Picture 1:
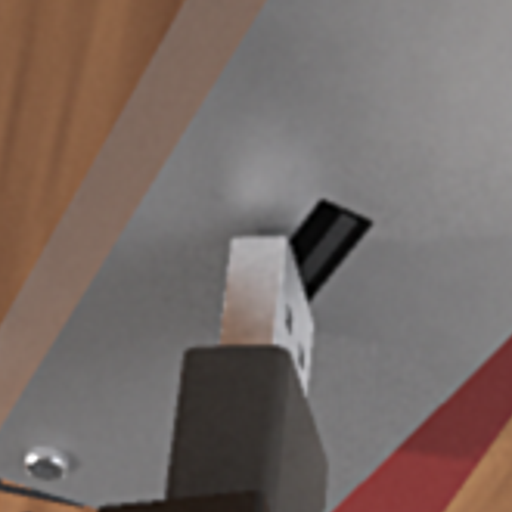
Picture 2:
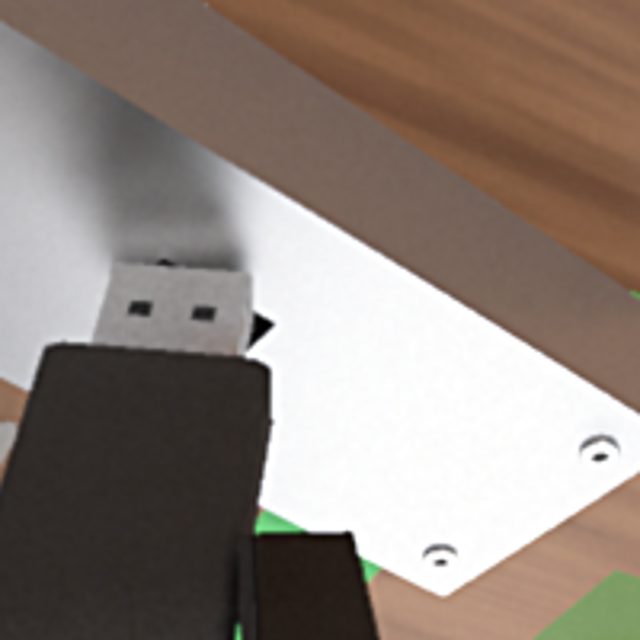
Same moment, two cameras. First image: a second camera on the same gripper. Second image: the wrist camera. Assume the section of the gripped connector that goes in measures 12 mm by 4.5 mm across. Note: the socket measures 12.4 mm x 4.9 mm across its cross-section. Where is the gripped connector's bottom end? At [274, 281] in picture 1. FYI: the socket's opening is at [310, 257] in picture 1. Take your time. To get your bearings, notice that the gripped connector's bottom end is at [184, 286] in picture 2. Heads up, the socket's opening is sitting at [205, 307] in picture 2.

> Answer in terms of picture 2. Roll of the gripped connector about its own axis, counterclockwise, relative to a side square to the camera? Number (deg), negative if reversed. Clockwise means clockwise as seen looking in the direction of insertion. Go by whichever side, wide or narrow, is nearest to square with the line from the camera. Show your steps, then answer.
Across its tip, its midline runs from [115, 281] to [254, 292]
Square to the camera, that would run from [115, 268] to [252, 304]
So it's rolled about 14° counterclockwise
=> 14
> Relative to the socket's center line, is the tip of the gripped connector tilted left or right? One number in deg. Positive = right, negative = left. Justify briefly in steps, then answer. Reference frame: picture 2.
Tip at [184, 286]
30 mm back along its center line: [119, 554]
If it were straight, that would be at [160, 573]
The difference has a component of 42.2 px left
At about 13.55 px/mm, that's 42.2 / 13.55 = 3.1 mm
Its rear end leans asin(3.1 / 30) = 6° that way, so its tip points right
=> 6
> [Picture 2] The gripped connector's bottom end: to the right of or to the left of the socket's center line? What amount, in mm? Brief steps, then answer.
Tip at [184, 286], socket at [205, 307]
Gap along the axis ≈ 0.8 mm
Pushed straight in, it lands at [185, 279]
Its miss has a component of 22.7 px left
Scale that way ≈ 11.6 px/mm
Offset = 22.7 / 11.6 = 2.0 mm
=> 2.0 mm left
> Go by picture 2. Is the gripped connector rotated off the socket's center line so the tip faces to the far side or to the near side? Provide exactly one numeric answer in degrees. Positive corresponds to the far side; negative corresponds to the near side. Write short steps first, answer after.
Tip at [184, 286]
30 mm back along its center line: [119, 554]
If it were straight, that would be at [160, 573]
The difference has a component of 13.2 px to the near side
At about 7.8 px/mm, that's 13.2 / 7.8 = 1.7 mm
Its rear end leans asin(1.7 / 30) = 3° that way, so its tip points to the far side
=> 3
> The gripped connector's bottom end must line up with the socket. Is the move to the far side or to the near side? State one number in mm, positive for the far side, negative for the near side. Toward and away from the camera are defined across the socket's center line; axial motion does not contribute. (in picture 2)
3.1
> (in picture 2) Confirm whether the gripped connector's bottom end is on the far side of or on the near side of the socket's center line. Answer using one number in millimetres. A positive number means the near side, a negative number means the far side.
3.1
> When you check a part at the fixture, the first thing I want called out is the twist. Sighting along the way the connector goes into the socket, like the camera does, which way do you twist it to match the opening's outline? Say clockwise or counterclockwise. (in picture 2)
clockwise
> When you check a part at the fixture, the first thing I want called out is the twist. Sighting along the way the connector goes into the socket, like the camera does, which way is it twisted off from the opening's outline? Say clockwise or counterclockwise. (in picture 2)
counterclockwise
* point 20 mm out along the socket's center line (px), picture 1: [302, 458]
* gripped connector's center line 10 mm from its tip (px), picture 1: [263, 385]
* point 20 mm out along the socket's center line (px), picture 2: [192, 487]
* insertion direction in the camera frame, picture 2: [0.02, -0.83, 0.56]
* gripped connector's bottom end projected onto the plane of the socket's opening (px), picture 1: [274, 274]
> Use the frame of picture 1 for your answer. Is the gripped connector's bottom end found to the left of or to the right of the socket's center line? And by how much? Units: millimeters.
2.9 mm left
